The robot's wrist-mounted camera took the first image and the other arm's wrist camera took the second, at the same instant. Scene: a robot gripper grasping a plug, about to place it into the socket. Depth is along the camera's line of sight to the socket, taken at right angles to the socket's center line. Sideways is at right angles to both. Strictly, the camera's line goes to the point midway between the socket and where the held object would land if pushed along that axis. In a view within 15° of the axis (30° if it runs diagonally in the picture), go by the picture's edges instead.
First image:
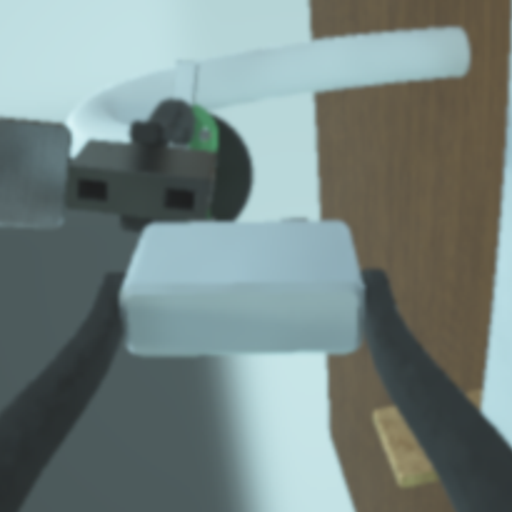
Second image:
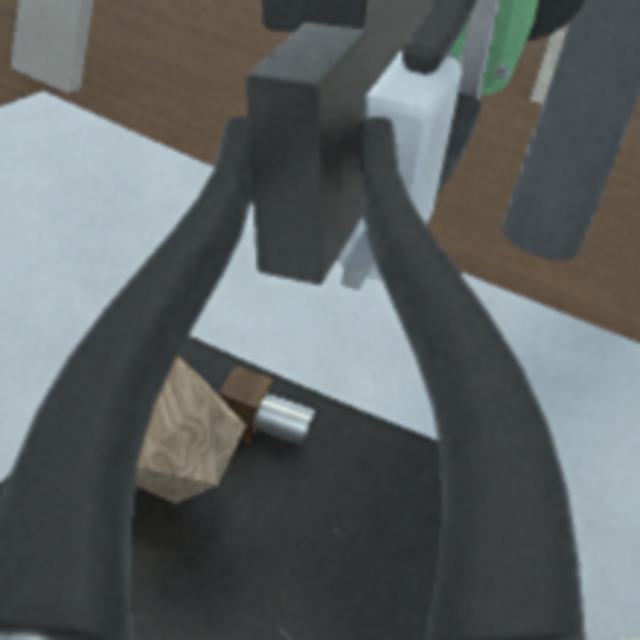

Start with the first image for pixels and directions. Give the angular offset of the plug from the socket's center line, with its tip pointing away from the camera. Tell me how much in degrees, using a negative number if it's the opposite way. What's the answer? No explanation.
0
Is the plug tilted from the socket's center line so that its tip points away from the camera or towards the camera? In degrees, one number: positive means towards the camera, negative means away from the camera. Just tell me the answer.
0
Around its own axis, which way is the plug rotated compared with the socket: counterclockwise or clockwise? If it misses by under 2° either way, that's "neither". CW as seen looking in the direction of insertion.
counterclockwise
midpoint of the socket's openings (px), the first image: (136, 194)
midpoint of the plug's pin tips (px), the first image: (248, 225)
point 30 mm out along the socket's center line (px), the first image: (113, 243)
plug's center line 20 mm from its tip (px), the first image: (245, 261)
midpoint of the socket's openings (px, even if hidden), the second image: (336, 121)
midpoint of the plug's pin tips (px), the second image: (358, 235)
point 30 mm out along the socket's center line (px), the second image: (384, 61)
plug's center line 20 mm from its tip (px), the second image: (386, 187)
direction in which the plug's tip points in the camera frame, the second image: [-0.31, 0.41, -0.86]
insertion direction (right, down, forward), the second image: [-0.31, 0.41, -0.86]
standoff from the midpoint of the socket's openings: 7 mm
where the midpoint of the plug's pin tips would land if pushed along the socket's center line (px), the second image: (346, 255)
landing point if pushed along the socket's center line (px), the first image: (248, 214)
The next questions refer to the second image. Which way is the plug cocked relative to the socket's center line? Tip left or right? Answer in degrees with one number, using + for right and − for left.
0
